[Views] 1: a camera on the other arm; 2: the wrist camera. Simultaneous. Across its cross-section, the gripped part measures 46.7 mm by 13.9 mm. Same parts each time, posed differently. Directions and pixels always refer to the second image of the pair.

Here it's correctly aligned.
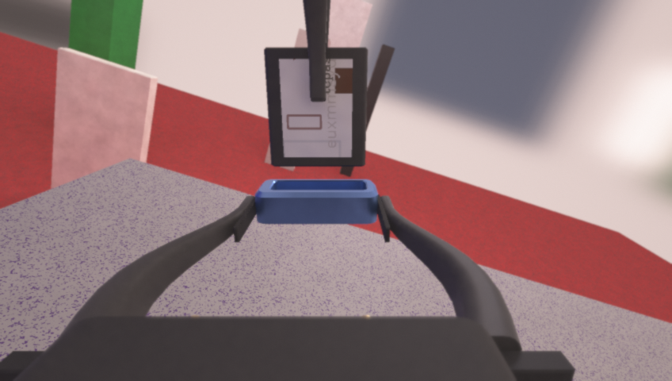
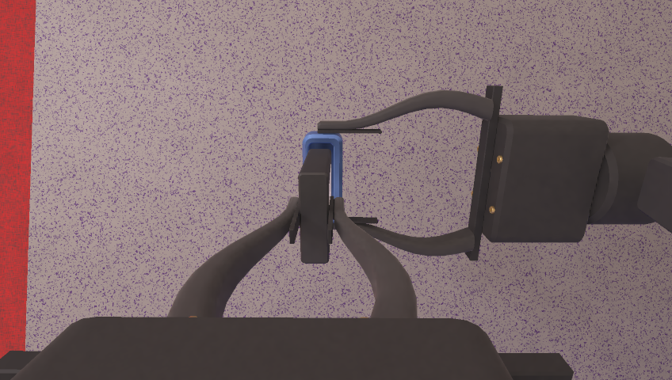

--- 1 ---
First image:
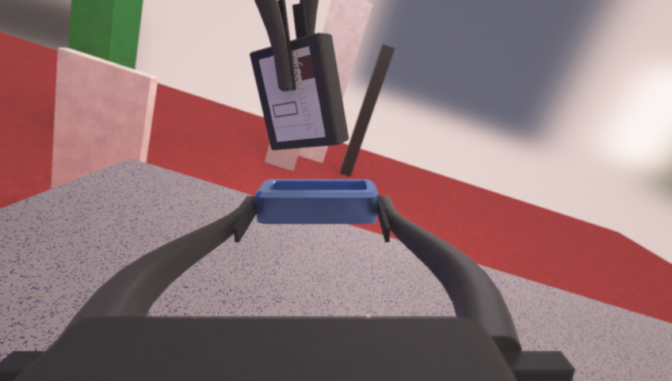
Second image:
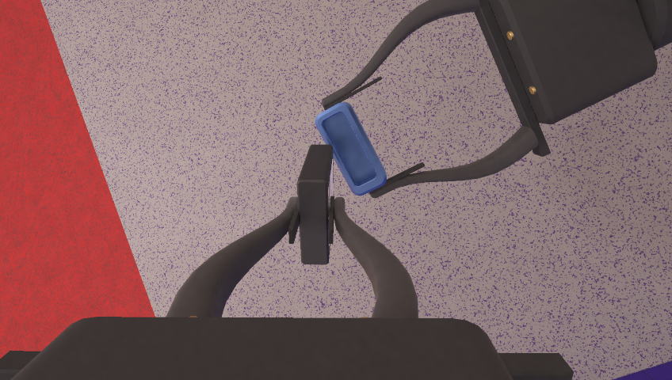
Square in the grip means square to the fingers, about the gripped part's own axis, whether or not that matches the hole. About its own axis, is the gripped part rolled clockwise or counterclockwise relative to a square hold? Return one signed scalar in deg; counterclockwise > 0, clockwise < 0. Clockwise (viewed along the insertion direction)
0
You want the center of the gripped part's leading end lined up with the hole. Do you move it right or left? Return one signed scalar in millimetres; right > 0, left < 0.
+16.0
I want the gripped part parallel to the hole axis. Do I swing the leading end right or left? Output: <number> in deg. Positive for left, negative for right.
-3
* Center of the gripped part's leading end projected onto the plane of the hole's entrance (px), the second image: (325, 174)

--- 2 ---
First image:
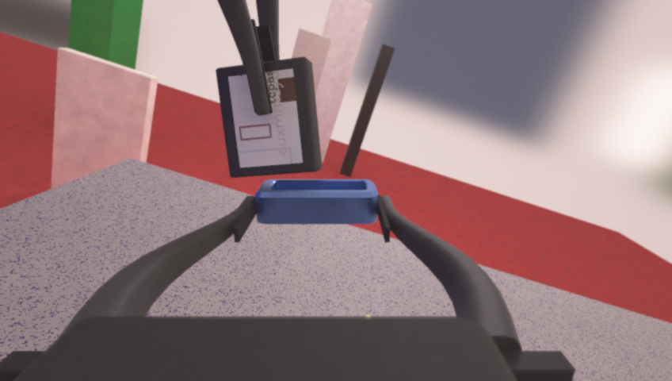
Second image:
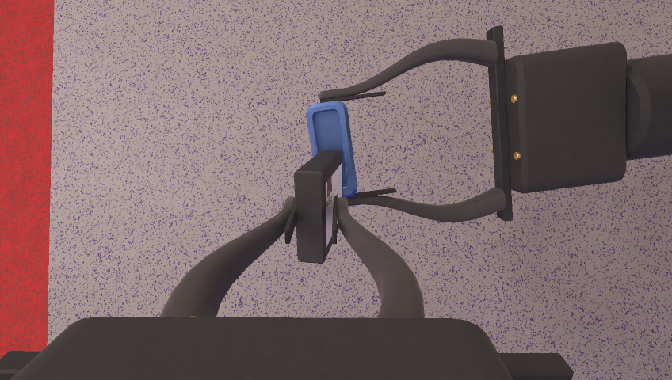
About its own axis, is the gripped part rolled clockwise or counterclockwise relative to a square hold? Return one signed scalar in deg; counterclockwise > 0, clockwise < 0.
+1
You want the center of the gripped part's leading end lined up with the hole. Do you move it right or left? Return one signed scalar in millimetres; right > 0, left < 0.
-1.0
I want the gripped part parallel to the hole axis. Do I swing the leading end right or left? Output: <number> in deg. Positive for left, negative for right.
+9
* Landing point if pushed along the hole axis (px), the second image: (332, 185)

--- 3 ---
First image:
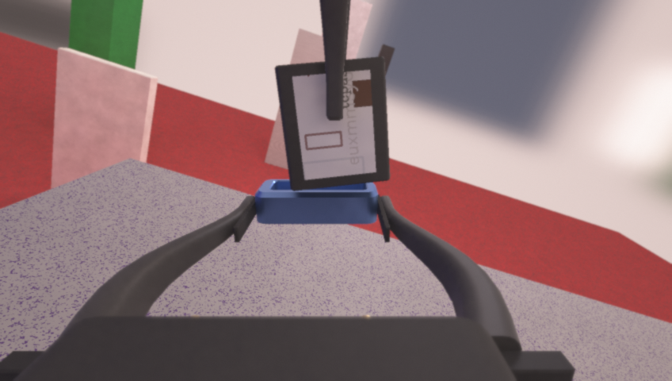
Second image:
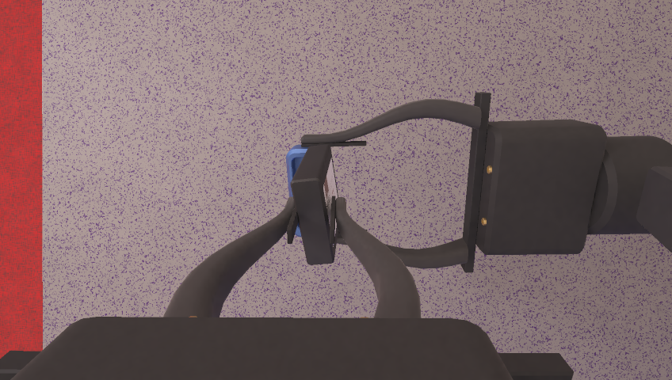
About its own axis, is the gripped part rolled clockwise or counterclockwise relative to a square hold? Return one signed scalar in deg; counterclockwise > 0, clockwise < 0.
+8
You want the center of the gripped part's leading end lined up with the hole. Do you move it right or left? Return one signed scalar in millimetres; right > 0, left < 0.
-8.0
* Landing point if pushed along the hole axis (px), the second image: (325, 178)

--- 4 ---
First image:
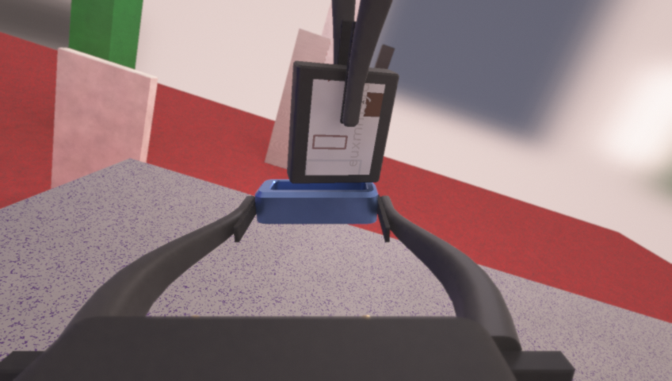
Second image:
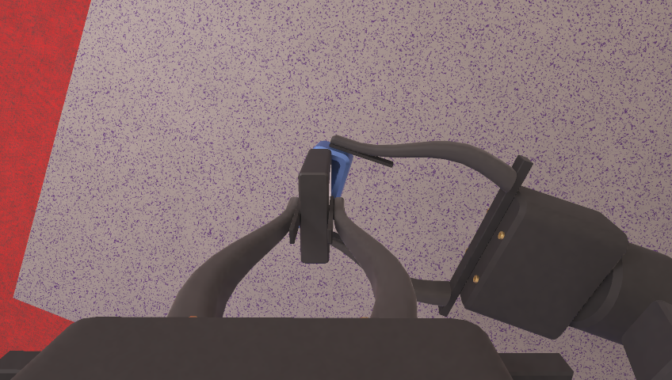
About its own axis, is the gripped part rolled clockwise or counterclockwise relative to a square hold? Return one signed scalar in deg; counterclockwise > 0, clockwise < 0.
0
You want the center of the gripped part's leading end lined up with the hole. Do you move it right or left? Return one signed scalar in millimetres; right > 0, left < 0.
-2.5
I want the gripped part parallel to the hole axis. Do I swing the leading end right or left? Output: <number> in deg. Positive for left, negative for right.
-10
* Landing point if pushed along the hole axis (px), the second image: (321, 183)

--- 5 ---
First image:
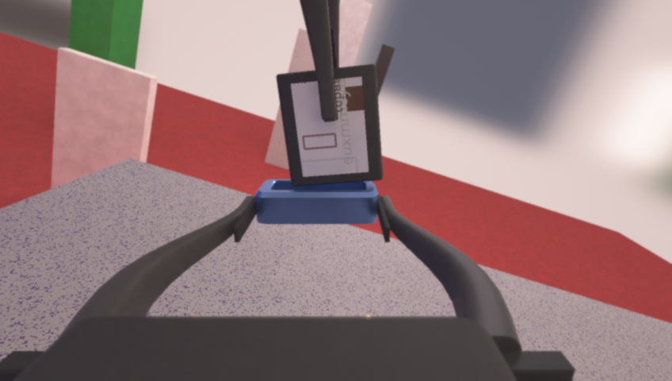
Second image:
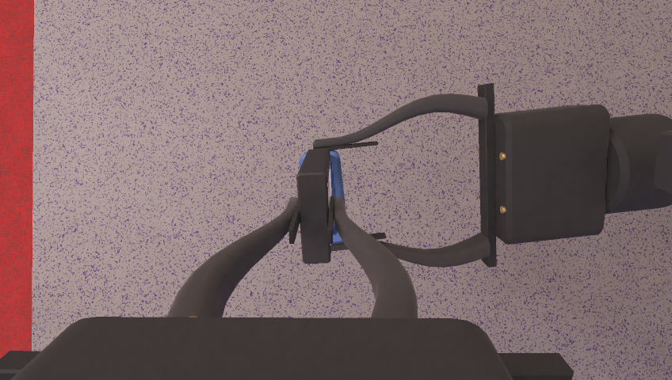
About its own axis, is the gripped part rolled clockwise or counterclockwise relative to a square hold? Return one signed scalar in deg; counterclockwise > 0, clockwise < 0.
+2
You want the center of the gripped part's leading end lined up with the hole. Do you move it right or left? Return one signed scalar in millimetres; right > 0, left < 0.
+1.2
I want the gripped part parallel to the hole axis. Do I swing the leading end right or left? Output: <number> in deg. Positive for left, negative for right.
+1
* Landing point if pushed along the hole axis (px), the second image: (320, 184)
